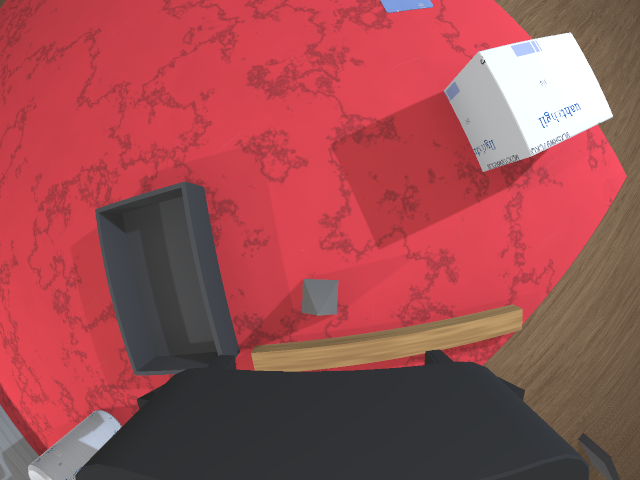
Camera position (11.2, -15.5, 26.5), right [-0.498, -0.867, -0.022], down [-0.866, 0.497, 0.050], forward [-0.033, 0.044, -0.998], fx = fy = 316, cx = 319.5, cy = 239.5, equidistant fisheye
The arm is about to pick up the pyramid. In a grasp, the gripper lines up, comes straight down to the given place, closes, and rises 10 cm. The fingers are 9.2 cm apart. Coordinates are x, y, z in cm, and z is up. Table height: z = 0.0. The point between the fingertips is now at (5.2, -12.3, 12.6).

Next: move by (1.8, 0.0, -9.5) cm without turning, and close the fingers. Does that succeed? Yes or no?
Yes

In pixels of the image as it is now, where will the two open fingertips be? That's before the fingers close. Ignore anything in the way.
(257, 294) and (377, 291)

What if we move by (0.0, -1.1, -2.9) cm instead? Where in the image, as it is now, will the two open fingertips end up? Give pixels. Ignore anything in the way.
(266, 336) and (427, 331)

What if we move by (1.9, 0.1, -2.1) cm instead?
(226, 322) and (396, 320)

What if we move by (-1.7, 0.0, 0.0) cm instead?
(255, 393) and (437, 386)

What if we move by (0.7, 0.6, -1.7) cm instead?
(228, 346) and (400, 344)
